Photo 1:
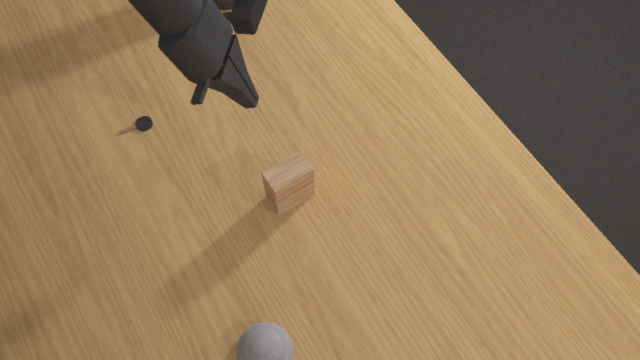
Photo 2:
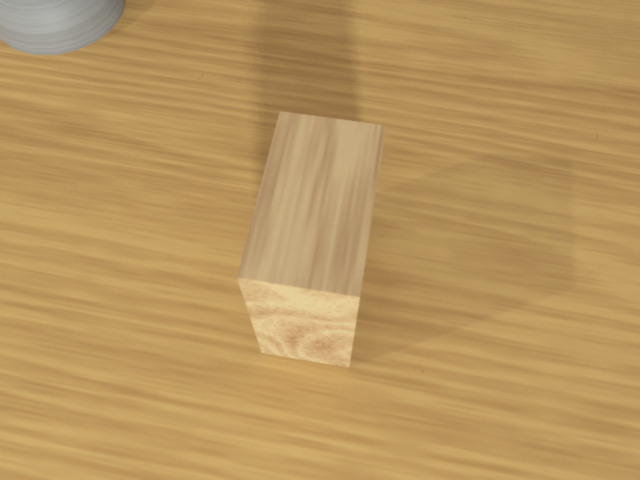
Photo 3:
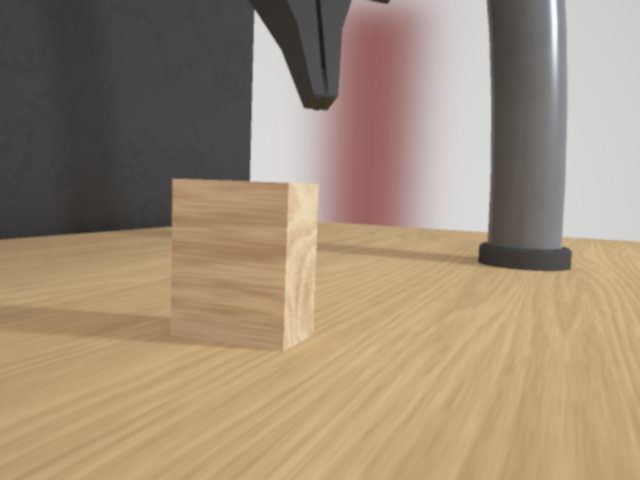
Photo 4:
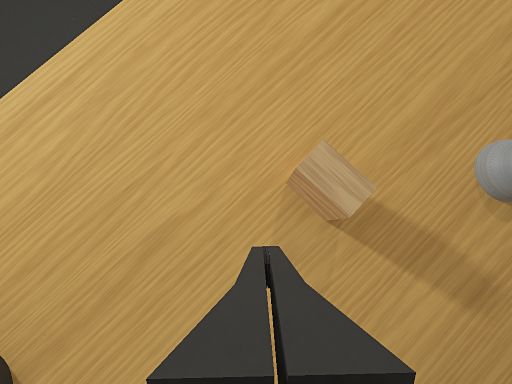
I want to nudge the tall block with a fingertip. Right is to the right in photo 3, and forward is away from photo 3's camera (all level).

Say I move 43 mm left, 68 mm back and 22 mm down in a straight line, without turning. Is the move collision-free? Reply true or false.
true
